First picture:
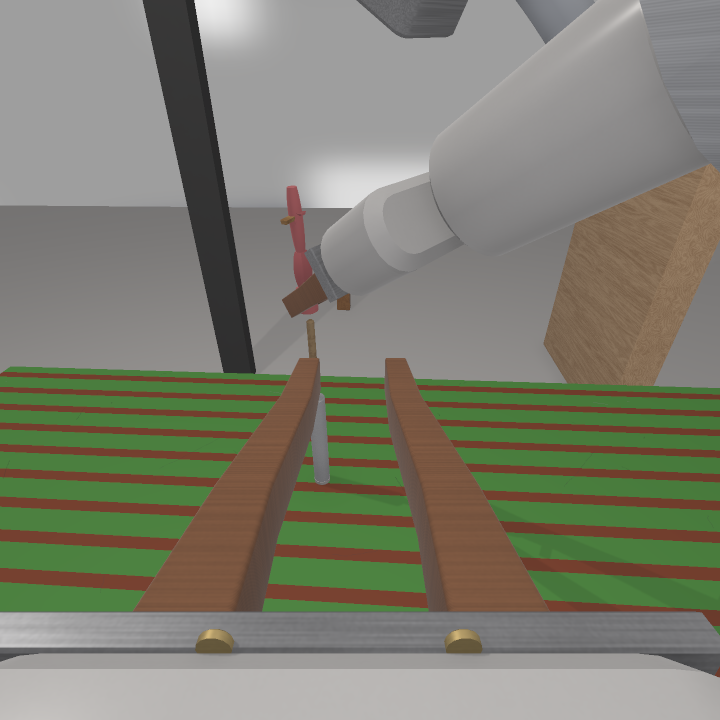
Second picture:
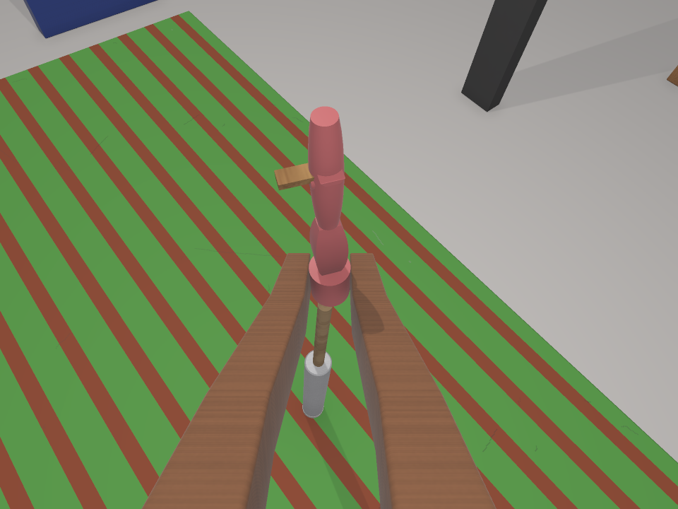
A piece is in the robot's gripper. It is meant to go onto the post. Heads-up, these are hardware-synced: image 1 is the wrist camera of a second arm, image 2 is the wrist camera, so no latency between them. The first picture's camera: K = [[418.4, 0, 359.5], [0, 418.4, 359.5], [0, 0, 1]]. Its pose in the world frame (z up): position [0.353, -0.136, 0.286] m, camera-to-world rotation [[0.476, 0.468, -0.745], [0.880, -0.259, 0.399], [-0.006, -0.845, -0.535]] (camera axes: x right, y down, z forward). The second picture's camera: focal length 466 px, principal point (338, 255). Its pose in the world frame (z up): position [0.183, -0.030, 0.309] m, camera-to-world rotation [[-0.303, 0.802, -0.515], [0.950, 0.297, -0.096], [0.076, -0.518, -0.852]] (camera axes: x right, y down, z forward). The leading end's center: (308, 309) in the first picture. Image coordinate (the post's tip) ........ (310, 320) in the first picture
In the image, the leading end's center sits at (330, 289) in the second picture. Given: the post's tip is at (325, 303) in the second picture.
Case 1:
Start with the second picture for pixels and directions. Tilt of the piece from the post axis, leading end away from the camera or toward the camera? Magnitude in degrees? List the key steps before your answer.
Leading end at (330, 289)
50 mm back along its center line: (327, 203)
If it were straight, that would be at (342, 201)
The difference has a component of 2.7 px toward the camera
At about 3.06 px/mm, that's 2.7 / 3.06 = 0.9 mm
Its back end leans asin(0.9 / 50) = 1° that way, so its leading end points away from the camera
Final answer: 1° away
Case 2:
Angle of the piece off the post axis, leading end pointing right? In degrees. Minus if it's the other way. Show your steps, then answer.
Leading end at (330, 289)
50 mm back along its center line: (327, 203)
If it were straight, that would be at (342, 201)
The difference has a component of 14.3 px left
At about 3.85 px/mm, that's 14.3 / 3.85 = 3.7 mm
Its back end leans asin(3.7 / 50) = 4° that way, so its leading end points right
Final answer: 4
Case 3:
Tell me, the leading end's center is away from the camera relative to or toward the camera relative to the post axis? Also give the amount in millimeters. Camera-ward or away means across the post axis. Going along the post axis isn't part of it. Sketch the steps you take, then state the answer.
The second picture: leading end at (330, 289), post at (325, 303)
The first picture: leading end at (308, 309), post at (310, 320)
Let g be the gap along the axis, d the offset away from the second picture's camera, and s the offset to the right in the second picture
s ≈ 1.2 mm
In the second picture it looks 5.0 mm out along the axis: 0.43 g + 0.9 d - 0.01 s = 5.0
In the first picture it looks 6.9 mm out along the axis: 0.89 g + 0.38 d + 0.24 s = 6.9
Solving: g = 6.3 mm, d = 2.5 mm
Final answer: 2.5 mm away
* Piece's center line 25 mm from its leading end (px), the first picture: (303, 275)
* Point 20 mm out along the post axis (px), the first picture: (307, 292)
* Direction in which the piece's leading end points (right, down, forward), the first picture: [0.05, 0.81, 0.58]
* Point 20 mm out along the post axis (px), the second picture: (328, 276)
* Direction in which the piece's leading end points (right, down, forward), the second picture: [0.00, 0.51, 0.86]
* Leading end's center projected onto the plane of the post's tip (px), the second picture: (329, 297)
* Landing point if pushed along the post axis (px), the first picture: (309, 318)
